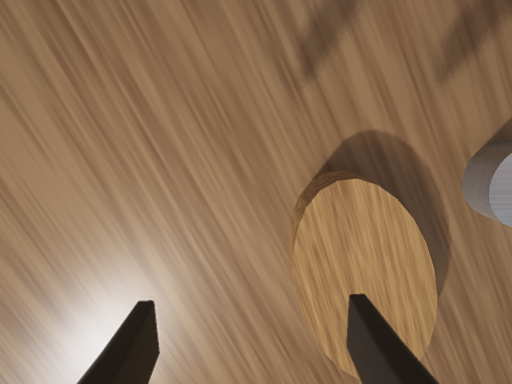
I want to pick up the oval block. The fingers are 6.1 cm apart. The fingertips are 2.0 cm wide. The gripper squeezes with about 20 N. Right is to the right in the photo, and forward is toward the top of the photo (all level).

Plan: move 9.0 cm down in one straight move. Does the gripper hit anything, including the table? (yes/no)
yes

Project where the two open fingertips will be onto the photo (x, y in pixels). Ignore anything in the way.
(198, 229) and (302, 226)

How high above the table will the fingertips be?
0.1 cm

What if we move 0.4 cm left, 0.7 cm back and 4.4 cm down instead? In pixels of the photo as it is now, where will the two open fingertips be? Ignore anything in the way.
(175, 278) and (309, 274)
